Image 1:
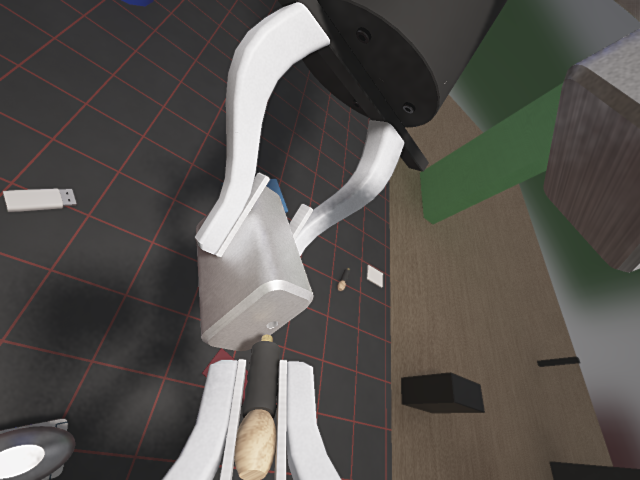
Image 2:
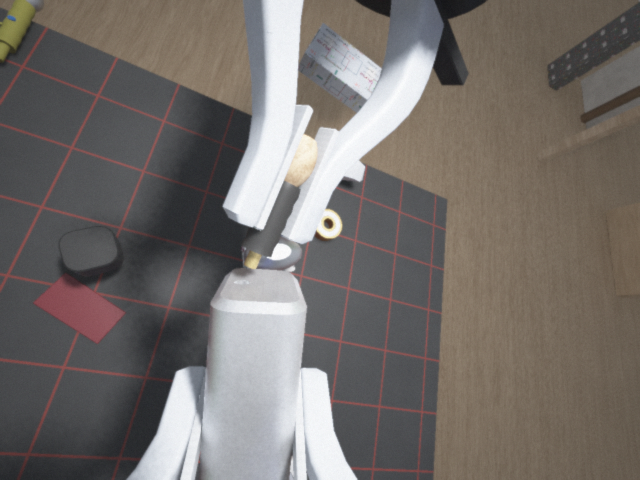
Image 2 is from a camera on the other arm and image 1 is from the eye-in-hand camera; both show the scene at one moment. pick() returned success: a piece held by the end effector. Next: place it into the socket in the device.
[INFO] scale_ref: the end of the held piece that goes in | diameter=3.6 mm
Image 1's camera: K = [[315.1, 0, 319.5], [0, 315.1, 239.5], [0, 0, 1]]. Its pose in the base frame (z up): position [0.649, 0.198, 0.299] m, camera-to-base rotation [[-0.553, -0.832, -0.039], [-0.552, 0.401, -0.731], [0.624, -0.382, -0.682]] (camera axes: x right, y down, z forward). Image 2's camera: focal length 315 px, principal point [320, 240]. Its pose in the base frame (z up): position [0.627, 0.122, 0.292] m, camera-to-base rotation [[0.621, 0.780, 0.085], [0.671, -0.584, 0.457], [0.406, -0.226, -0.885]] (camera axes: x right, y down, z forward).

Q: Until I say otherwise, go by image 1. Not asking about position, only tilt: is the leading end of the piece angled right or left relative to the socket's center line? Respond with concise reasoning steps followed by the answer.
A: Leading end at [267, 338]
30 mm back along its center line: [256, 435]
If it were straight, that would be at [287, 439]
The difference has a component of 28.5 px left
At about 4.05 px/mm, that's 28.5 / 4.05 = 7.0 mm
Its rear end leans asin(7.0 / 30) = 13° that way, so its leading end points right
=> right
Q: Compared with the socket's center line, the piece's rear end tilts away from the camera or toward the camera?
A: toward
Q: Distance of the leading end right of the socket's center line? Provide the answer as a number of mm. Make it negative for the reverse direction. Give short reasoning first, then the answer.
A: Leading end at [267, 338], socket at [272, 324]
Gap along the axis ≈ 4.0 mm
Pushed straight in, it lands at [264, 327]
Its miss has a component of 8.1 px left
Scale that way ≈ 3.04 px/mm
Offset = 8.1 / 3.04 = 2.7 mm
=> -2.7
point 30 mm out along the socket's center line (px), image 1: [293, 420]
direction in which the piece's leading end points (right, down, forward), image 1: [-0.05, -0.55, 0.83]
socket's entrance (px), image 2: [242, 282]
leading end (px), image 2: [249, 266]
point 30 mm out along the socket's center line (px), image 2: [251, 169]
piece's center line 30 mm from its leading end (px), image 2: [294, 167]
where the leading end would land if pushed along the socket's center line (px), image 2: [248, 280]
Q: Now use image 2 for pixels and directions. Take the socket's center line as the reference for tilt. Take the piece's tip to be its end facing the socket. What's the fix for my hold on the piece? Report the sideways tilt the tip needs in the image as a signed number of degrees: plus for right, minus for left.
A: 19°
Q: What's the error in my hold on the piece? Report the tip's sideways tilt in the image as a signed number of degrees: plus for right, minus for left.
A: -19°
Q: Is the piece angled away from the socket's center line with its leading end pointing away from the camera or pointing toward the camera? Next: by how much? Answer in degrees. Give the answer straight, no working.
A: toward, 1 degree
